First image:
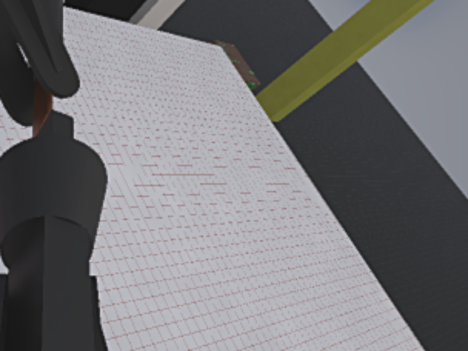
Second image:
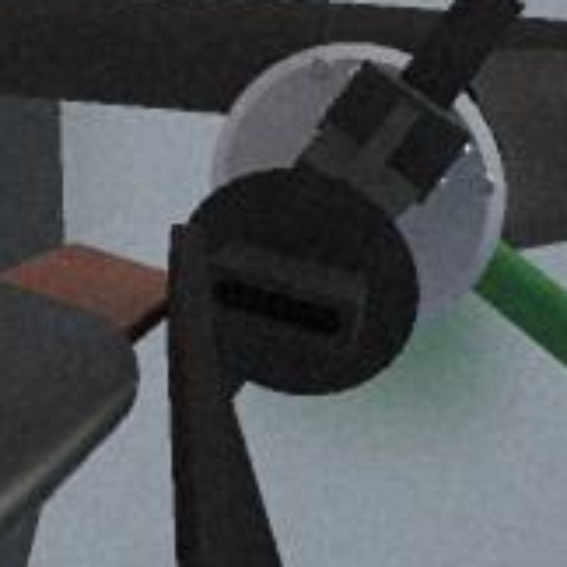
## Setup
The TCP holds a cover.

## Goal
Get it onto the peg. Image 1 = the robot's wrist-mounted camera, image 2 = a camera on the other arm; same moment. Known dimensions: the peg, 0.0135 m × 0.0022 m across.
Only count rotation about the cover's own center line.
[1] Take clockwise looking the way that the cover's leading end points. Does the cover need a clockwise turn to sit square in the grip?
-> no

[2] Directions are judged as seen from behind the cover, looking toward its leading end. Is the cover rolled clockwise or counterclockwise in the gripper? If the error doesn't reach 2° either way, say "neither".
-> clockwise

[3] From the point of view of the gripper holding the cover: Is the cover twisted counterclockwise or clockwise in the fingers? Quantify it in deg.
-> clockwise, 23.4°
